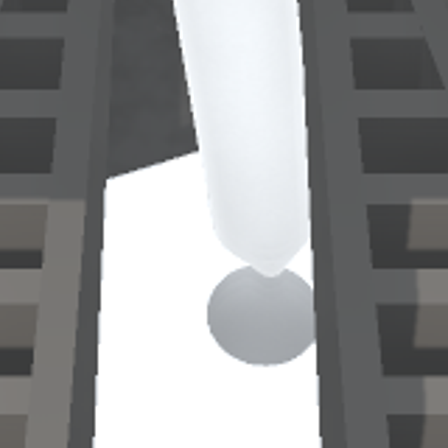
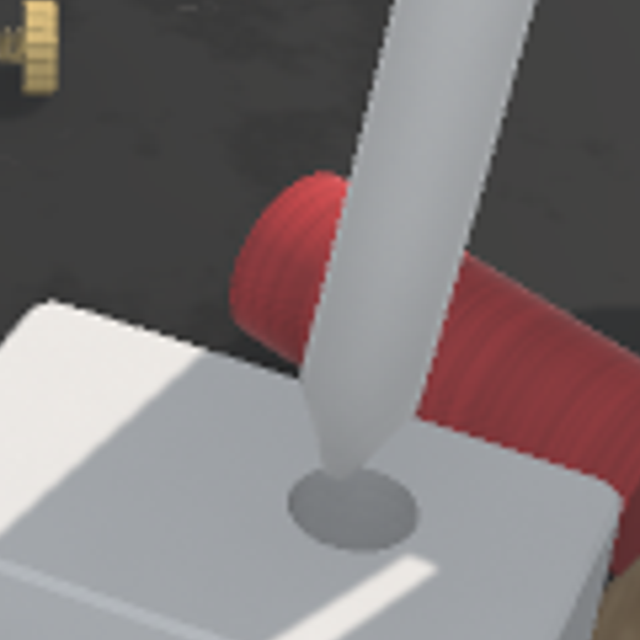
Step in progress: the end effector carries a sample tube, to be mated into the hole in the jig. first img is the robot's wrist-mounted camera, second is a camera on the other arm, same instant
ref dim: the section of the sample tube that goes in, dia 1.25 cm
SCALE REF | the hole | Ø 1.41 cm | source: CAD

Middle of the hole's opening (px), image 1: (263, 313)
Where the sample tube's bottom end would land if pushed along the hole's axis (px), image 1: (269, 294)
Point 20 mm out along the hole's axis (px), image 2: (376, 357)
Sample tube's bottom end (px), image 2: (337, 469)
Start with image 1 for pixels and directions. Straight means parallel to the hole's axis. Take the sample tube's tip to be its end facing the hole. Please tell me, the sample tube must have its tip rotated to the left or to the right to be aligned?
To the left.
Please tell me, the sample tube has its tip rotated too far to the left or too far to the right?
Too far to the right.
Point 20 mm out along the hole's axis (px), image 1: (267, 220)
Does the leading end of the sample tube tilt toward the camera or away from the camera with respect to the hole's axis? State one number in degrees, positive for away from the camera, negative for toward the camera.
2
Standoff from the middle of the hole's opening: 6.3 mm
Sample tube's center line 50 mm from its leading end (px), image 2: (444, 76)
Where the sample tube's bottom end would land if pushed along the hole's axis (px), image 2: (330, 515)
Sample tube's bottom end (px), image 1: (271, 265)
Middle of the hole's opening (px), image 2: (353, 508)
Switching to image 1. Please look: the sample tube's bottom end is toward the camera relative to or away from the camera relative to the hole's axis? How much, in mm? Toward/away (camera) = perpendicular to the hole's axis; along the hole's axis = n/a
Away, 2.8 mm
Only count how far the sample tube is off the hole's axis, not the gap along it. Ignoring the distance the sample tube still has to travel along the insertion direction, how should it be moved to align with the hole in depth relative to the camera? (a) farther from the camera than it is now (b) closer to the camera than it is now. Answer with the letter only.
b
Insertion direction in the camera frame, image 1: [0.00, 0.74, 0.67]
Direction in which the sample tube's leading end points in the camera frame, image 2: [-0.09, 0.69, 0.72]
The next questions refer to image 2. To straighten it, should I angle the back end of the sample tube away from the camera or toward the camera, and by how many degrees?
Away from the camera, 2 degrees
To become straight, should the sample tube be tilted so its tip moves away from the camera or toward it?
It should be tilted so its tip moves toward the camera.
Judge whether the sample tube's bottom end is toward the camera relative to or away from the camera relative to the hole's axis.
Toward
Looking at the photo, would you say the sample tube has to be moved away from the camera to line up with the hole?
Yes
